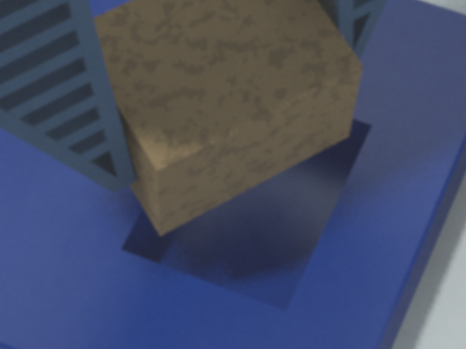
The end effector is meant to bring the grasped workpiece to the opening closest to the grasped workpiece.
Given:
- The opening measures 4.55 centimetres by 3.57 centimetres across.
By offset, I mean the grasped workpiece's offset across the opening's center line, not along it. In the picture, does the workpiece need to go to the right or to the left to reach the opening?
It needs to go to the right.
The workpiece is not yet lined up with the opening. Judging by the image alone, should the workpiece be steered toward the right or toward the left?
Toward the right
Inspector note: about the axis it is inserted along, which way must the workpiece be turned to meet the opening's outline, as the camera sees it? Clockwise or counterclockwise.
counterclockwise
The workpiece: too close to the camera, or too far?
Too far
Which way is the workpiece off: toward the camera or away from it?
Away from the camera, 5.0 mm.
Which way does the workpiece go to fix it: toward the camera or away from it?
Toward the camera, 5.0 mm.
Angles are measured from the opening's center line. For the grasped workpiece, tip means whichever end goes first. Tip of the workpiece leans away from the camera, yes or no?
Yes
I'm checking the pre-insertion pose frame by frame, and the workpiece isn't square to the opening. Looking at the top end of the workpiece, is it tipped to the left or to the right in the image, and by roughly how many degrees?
To the right, about 4°
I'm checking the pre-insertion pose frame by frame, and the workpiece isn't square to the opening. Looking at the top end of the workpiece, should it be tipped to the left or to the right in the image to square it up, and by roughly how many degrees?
To the left, about 4°
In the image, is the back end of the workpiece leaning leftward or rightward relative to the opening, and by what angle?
Rightward, 4°
